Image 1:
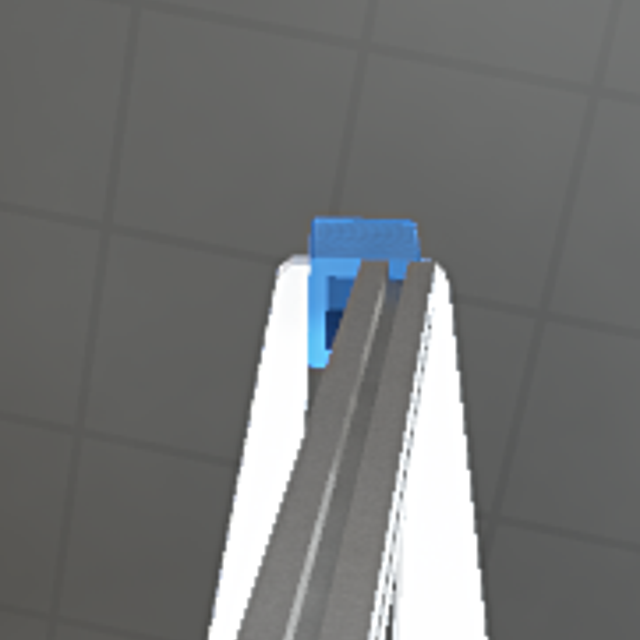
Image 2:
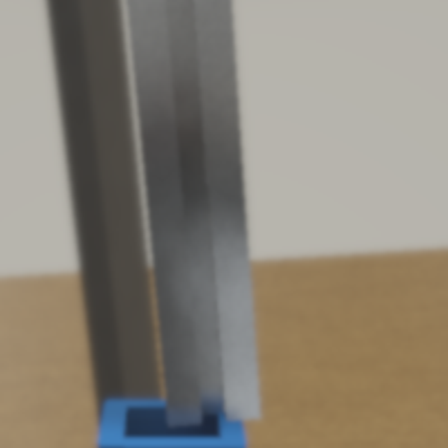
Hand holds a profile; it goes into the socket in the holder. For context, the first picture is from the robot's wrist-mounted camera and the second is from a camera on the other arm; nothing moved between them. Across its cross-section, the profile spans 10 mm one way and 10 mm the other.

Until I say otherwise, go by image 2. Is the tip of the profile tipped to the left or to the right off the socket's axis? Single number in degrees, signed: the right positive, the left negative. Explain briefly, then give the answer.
Tip at [212, 407]
30 mm back along its center line: [188, 128]
If it were straight, that would be at [217, 127]
The difference has a component of 29.0 px to the left
At about 9.84 px/mm, that's 29.0 / 9.84 = 2.9 mm
Its back end leans asin(2.9 / 30) = 6° that way, so its tip points to the right
=> +6

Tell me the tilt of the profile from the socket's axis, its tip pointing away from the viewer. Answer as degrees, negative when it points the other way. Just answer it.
0

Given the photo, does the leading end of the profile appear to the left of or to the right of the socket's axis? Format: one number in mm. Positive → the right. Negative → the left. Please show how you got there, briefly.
Tip at [212, 407], socket at [172, 421]
Gap along the axis ≈ 0.7 mm
Pushed straight in, it lands at [211, 413]
Its miss has a component of 39.6 px to the right
Scale that way ≈ 9.06 px/mm
Offset = 39.6 / 9.06 = 4.4 mm
=> +4.4

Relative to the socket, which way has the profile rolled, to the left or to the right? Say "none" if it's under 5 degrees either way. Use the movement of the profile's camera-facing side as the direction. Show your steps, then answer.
Across its tip, its midline runs from [167, 412] to [256, 403]
Matched to the socket, that would run from [167, 411] to [256, 404]
So it's rolled about 1° to the right
=> none

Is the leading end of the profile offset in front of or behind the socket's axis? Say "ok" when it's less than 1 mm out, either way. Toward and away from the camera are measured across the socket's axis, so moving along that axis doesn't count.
Behind

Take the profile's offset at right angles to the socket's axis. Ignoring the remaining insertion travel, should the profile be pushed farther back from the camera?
No.
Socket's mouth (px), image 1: [364, 314]
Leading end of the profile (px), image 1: [397, 296]
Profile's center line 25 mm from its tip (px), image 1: [384, 350]
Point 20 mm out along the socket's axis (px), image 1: [366, 359]
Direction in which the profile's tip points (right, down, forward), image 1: [0.13, -0.38, 0.92]
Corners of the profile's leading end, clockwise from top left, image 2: [166, 398], [252, 390], [260, 418], [167, 426]
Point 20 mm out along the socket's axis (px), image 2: [173, 237]
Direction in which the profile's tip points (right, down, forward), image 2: [0.09, 0.93, 0.36]
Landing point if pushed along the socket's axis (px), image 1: [397, 295]

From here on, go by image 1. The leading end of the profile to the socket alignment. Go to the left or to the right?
Left

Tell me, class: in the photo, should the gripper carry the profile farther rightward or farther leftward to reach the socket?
It should carry it farther leftward.

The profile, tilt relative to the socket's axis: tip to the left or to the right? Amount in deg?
6 degrees right

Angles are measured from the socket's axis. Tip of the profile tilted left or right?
Right
